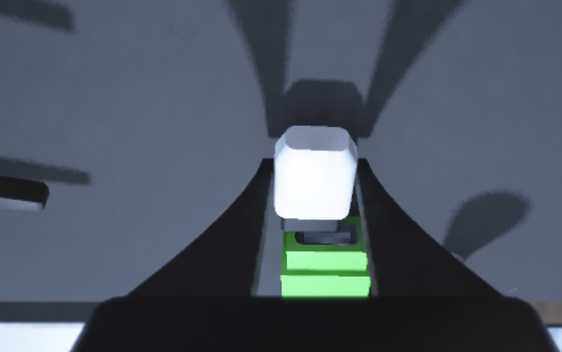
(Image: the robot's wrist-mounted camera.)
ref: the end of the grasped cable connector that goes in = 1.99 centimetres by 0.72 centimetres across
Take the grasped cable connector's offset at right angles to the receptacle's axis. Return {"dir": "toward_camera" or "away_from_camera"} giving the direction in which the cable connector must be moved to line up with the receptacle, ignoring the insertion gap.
{"dir": "toward_camera"}
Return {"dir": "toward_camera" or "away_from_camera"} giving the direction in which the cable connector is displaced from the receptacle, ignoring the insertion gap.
{"dir": "away_from_camera"}
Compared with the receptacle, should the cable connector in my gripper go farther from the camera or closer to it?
It should go closer to the camera.
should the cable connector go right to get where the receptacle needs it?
yes
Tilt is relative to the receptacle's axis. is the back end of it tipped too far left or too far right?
right
